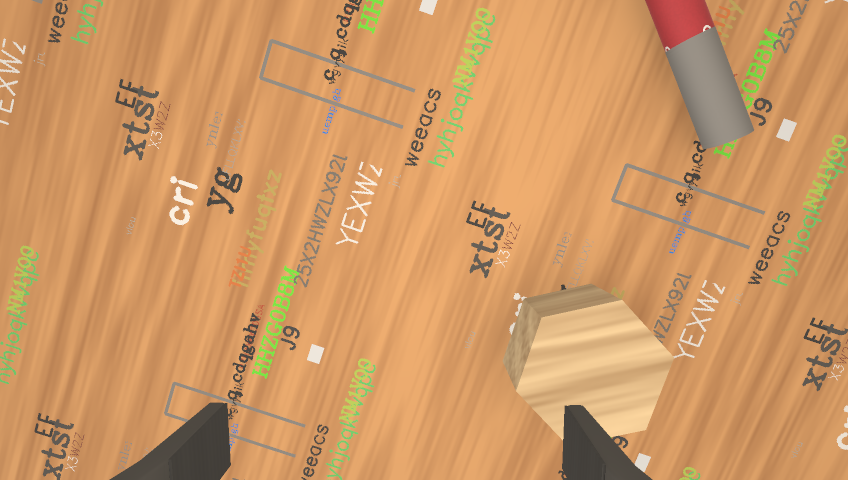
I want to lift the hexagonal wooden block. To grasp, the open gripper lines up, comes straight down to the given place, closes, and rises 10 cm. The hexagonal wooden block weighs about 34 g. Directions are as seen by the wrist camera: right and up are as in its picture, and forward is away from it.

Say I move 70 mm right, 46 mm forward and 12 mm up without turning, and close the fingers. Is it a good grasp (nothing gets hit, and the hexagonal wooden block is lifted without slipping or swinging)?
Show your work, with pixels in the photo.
Open fingertips: (454, 348) and (694, 349)
Their height above the table: 6 mm
Way in: clear.
The fingers overlap it by 20 mm from their tips.
Width at the pads: 55 mm
Once gripped, the pads press on it head-on.
Weight: about 34 g
Center of mass: (580, 359), 2 mm horizontally from the middle of where it's gripped
The pads can hold that.
Answer: Yes
